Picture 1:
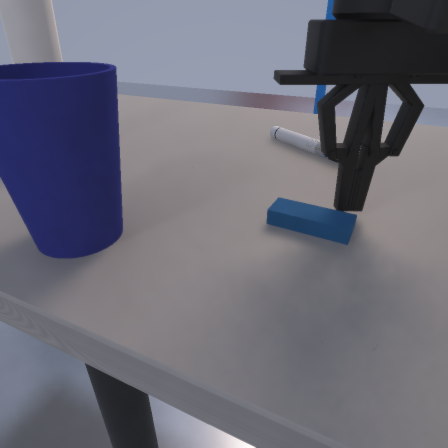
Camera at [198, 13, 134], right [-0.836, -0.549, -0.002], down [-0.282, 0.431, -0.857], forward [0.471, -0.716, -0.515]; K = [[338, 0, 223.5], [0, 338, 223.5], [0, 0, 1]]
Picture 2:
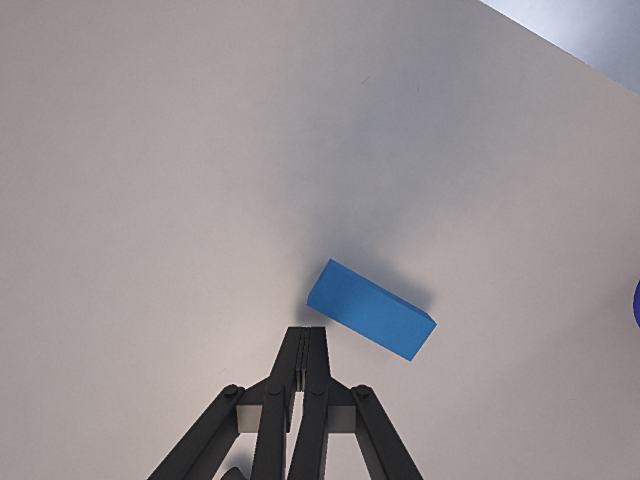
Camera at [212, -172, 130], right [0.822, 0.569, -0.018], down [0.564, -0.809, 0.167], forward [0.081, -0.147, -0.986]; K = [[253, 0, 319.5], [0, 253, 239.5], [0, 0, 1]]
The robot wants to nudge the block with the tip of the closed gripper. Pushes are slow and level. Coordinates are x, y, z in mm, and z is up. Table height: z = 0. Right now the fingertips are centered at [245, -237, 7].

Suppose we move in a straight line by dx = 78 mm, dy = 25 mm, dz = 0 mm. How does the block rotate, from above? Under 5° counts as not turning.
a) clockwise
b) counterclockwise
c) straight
c
